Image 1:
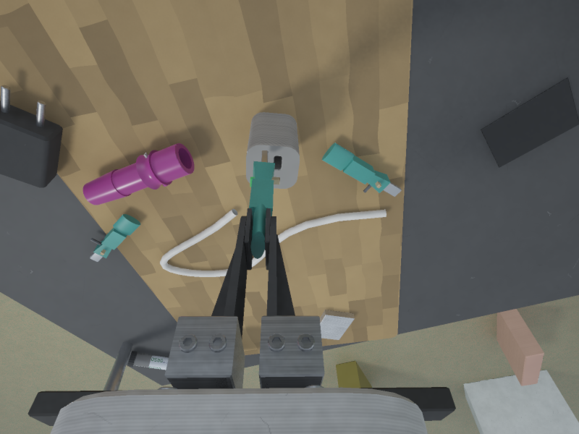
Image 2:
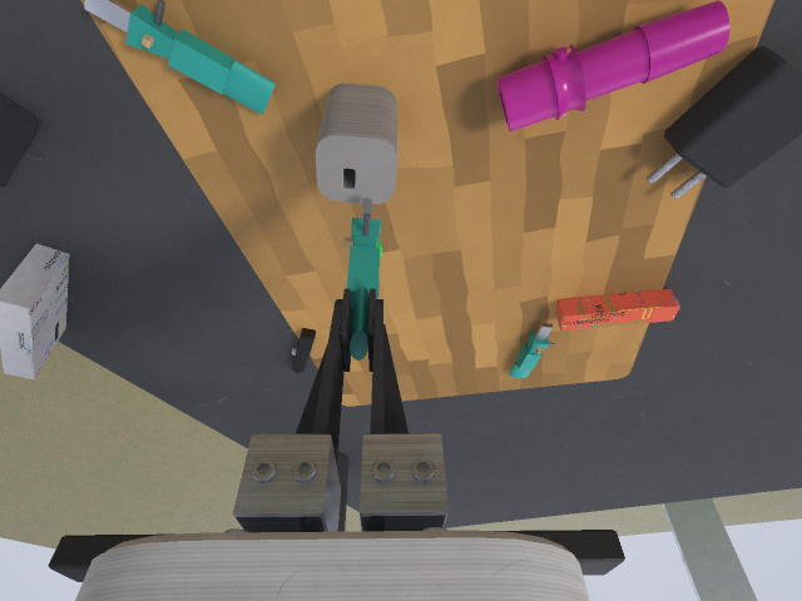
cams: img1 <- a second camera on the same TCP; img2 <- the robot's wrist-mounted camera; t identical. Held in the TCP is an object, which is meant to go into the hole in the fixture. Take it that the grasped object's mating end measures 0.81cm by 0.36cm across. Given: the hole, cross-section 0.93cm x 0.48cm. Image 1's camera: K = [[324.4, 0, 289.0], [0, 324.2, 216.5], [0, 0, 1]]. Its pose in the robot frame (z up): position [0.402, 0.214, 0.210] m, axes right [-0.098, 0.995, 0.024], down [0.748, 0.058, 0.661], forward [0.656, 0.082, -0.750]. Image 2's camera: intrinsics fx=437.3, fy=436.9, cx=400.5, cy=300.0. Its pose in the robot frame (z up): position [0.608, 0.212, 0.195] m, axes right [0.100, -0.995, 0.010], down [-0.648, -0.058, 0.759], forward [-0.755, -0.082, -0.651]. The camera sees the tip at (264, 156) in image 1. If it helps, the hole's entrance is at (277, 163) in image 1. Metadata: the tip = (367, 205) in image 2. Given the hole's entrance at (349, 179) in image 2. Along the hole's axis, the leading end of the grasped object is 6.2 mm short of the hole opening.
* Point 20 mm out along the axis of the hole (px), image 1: (277, 182)
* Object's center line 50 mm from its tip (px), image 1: (260, 214)
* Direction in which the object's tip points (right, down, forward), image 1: [-0.02, -0.66, 0.75]
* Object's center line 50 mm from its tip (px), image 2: (361, 299)
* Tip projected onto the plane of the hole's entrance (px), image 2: (367, 196)
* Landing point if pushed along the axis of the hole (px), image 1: (265, 150)

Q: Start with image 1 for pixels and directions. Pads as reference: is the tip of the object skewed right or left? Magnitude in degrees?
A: 0 deg

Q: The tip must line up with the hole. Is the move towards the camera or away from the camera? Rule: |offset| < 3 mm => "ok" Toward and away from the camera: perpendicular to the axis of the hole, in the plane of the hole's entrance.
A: Away

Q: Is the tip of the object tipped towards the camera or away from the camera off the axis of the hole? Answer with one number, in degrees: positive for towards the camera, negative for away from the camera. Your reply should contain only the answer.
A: 0
